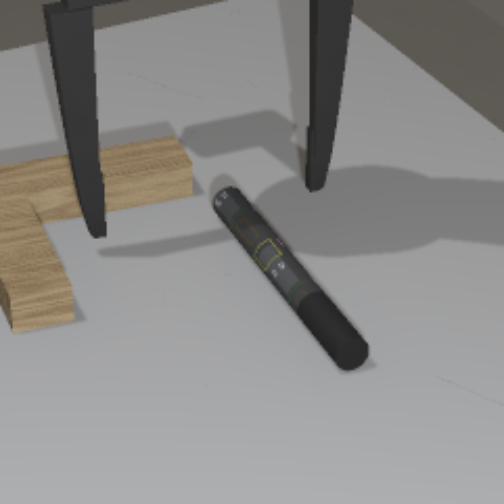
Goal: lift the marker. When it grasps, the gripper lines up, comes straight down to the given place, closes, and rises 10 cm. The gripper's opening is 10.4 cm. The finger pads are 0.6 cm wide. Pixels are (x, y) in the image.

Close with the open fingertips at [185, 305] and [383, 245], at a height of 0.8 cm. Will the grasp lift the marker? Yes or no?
Yes
